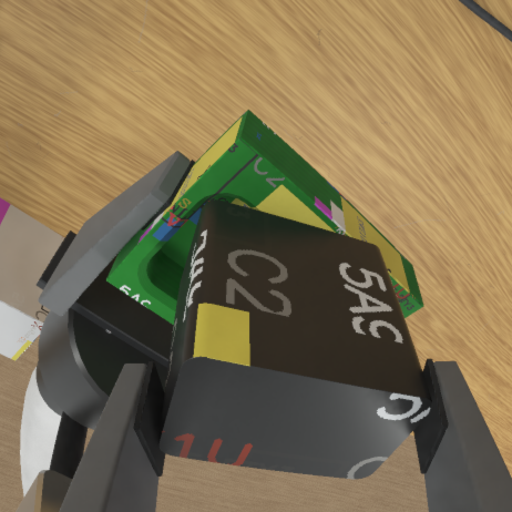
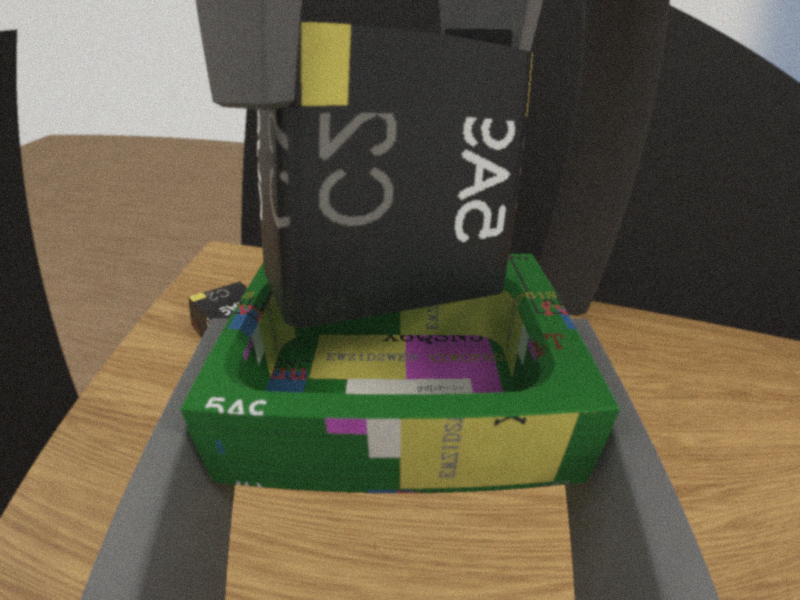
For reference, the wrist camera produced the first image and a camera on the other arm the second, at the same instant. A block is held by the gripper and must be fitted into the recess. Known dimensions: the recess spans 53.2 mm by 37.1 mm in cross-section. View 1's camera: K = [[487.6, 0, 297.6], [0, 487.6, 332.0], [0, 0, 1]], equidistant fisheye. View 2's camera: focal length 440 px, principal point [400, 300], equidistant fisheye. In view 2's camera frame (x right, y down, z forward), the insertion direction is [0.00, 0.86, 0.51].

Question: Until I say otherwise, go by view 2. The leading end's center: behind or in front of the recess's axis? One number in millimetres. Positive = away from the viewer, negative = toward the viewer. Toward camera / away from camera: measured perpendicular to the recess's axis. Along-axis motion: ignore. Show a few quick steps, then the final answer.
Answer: View 2: leading end at [380, 278], recess at [389, 319]
View 1: leading end at [278, 269], recess at [252, 294]
Let g be the gap along the axis, d the offset away from view 2's camera, and s the offset to the right in view 2
s ≈ -1.6 mm
In view 2 it looks 8.7 mm out along the axis: 0.84 g + 0.55 d + 0.01 s = 8.7
In view 1 it looks -6.8 mm out along the axis: 0.65 g - 0.62 d + 0.44 s = -6.8
Solving: g = 2.3 mm, d = 12.3 mm
=> +12.3
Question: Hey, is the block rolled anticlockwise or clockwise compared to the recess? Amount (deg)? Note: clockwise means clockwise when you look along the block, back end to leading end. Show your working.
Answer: Across its leading end, its midline runs from [272, 293] to [471, 266]
Matched to the recess, that would run from [274, 274] to [487, 283]
So it's rolled about 25° anticlockwise
=> 25° anticlockwise
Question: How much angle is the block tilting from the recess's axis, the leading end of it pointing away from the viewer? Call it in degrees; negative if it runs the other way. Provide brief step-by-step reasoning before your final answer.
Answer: If it were straight, the block would be seen about 62° from end-on
It's seen about 66° from end-on
Its back end leans 66 - 62 = 4° away from the viewer, so its leading end points toward the viewer
=> -4
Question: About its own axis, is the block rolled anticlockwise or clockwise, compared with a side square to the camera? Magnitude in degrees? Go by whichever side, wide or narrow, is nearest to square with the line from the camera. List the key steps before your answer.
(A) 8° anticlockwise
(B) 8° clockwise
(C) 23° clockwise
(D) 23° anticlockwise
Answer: Across its leading end, its midline runs from [272, 293] to [471, 266]
Square to the camera, that would run from [274, 275] to [487, 282]
So it's rolled about 23° anticlockwise
=> D
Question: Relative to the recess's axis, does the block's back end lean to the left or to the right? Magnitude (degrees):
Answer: 3° right
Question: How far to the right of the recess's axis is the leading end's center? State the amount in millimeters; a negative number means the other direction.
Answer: -1.6
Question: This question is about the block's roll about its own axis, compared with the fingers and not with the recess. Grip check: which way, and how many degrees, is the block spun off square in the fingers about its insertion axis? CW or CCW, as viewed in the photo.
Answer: CW 21°
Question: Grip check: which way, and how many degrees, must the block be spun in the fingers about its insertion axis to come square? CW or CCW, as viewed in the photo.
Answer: CCW 21°
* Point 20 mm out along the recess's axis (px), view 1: [247, 348]
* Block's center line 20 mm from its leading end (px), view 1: [283, 324]
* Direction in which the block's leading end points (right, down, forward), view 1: [-0.08, -0.70, 0.71]
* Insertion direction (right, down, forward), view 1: [0.00, -0.71, 0.71]
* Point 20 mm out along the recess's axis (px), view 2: [388, 219]
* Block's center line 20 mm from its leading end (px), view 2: [384, 184]
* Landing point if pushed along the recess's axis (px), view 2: [380, 288]
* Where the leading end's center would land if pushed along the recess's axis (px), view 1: [279, 264]
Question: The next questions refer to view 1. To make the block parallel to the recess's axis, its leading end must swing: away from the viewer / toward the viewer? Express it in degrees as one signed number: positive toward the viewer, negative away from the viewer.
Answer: +1
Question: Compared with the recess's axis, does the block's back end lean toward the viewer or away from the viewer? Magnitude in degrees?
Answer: 1° toward
